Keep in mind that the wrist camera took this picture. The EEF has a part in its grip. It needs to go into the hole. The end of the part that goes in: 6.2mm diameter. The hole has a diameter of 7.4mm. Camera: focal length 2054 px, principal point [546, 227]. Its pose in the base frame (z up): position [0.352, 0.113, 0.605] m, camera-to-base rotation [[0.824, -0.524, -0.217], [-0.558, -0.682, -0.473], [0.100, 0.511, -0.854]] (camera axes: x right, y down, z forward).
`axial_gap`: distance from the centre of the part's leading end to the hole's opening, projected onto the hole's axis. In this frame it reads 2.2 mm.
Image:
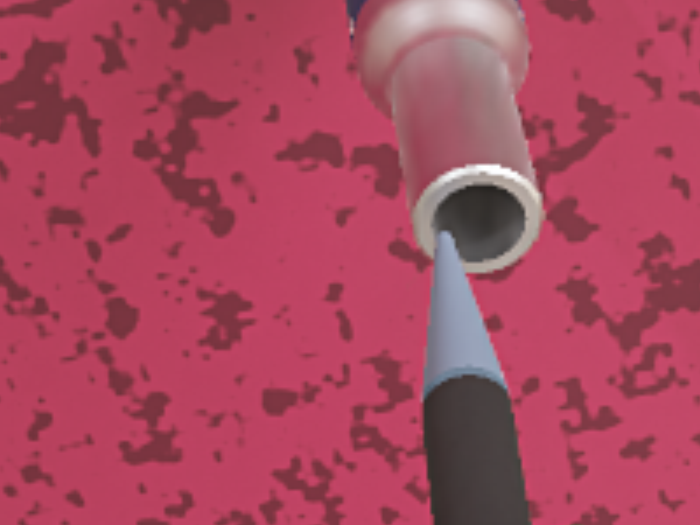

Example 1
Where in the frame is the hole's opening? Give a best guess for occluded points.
[478, 223]
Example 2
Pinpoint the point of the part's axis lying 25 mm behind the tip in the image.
[472, 456]
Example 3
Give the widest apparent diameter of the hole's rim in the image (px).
95 px
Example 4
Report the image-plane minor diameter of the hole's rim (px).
77 px
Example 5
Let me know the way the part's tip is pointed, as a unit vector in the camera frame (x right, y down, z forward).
[-0.12, -0.58, 0.81]
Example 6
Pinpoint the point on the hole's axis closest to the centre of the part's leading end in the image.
[482, 239]
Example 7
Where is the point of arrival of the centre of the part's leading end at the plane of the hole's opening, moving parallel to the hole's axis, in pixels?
[440, 221]
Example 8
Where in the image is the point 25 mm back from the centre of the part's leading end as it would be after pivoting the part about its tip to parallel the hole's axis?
[483, 452]
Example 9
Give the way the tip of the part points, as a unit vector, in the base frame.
[0.03, 0.08, -1.00]
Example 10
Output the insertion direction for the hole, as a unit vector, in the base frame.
[0.00, 0.09, -1.00]
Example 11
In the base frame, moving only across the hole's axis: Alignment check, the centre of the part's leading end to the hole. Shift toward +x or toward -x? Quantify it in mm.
+x, 2.2 mm
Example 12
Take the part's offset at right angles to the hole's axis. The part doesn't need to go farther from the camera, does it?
Yes, it does.
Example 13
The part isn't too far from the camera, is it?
No, it isn't.
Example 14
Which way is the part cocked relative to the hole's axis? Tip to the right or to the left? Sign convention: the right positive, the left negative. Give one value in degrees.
2
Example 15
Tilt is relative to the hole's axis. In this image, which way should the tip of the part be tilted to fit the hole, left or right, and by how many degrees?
Left, 2 degrees
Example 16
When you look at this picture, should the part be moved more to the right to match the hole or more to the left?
right
